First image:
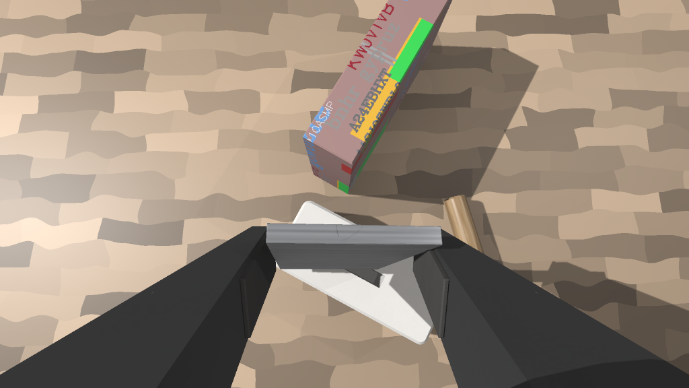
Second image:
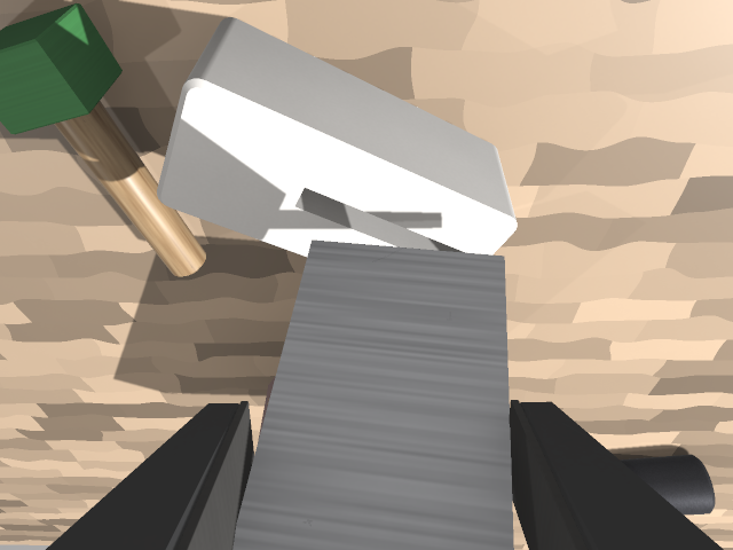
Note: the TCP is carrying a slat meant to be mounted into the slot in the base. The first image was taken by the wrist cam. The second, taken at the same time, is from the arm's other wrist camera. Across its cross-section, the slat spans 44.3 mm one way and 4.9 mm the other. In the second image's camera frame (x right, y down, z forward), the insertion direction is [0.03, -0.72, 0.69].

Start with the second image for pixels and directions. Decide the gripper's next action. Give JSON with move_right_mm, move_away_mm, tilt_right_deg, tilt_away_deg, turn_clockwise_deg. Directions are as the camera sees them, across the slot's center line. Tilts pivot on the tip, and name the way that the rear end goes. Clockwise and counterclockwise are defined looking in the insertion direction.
{"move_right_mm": -4.9, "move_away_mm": 1.7, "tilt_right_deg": 7, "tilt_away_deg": -6, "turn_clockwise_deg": 28}
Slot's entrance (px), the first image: (340, 259)
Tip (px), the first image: (329, 263)
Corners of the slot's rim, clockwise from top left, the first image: (302, 231), (385, 276), (379, 288), (295, 243)
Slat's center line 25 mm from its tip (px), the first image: (335, 257)
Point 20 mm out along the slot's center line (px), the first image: (340, 259)
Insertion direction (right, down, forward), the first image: [-0.02, 0.18, 0.98]
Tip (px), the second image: (406, 253)
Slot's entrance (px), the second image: (385, 231)
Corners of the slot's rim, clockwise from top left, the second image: (304, 187), (469, 254), (455, 269), (294, 206)
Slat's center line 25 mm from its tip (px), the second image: (395, 347)
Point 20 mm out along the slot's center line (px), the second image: (385, 290)
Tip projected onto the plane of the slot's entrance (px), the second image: (404, 225)
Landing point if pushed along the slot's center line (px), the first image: (330, 263)
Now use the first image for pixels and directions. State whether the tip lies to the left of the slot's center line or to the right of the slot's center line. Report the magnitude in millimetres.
5 mm left
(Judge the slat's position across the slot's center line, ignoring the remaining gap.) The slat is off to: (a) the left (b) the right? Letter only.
a
